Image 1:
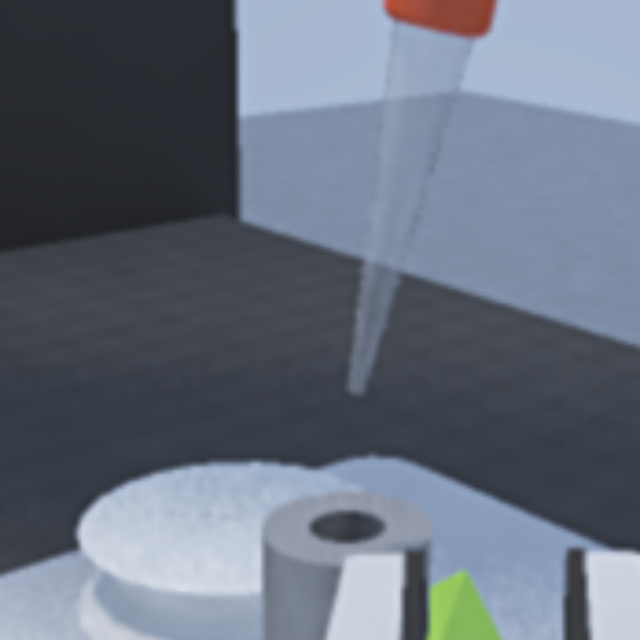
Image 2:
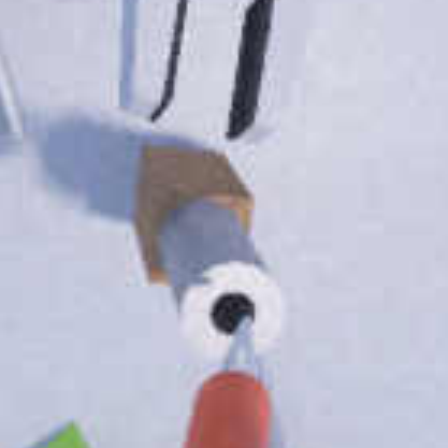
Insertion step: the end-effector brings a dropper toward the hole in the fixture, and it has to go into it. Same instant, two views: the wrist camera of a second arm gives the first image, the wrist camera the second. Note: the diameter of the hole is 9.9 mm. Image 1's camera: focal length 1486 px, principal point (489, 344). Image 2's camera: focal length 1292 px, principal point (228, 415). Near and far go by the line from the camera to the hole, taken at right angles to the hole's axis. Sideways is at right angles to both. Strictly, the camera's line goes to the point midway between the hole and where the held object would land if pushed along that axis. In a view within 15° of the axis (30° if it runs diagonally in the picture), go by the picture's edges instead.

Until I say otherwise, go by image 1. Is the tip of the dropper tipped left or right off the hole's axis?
Left
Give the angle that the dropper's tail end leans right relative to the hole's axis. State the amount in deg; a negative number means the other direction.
11.2
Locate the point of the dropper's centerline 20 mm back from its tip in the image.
(390, 231)
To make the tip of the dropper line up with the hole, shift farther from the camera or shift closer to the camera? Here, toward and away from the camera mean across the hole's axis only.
Farther
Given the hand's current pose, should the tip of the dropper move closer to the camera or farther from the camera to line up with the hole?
Farther
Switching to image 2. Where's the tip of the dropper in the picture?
(247, 320)
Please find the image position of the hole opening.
(233, 313)
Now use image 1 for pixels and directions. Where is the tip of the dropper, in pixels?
(355, 390)
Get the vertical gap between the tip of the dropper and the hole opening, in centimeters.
2.02
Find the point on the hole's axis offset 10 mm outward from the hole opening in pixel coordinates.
(347, 454)
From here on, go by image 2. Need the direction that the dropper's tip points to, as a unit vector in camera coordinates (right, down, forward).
[0.06, -0.38, 0.92]
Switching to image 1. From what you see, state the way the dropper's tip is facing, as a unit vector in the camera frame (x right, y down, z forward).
[-0.23, 0.94, 0.26]
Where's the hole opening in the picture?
(347, 526)
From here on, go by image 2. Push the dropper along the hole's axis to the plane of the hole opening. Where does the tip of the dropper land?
(233, 290)
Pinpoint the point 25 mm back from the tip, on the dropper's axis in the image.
(239, 365)
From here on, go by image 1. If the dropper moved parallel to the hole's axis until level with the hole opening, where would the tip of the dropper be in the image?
(354, 543)
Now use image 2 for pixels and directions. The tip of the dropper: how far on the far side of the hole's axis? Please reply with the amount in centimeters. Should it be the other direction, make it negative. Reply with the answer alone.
-0.46
